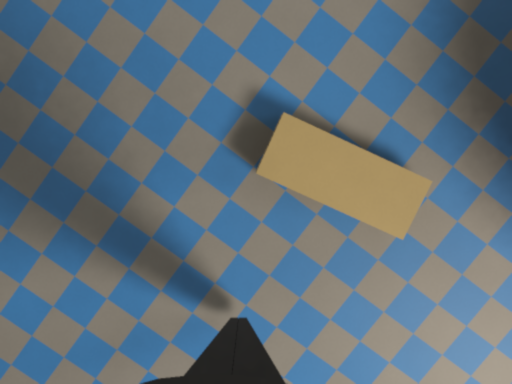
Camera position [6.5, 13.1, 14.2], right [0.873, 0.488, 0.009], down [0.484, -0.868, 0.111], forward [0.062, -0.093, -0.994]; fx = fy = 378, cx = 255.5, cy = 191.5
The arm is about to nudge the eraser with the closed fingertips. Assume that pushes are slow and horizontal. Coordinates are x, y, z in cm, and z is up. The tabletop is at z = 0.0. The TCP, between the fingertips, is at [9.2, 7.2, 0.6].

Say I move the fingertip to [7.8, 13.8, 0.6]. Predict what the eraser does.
It slides, and turns clockwise by about 25° (seen from above).

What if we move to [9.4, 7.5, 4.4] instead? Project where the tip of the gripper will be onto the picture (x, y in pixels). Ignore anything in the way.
[246, 379]
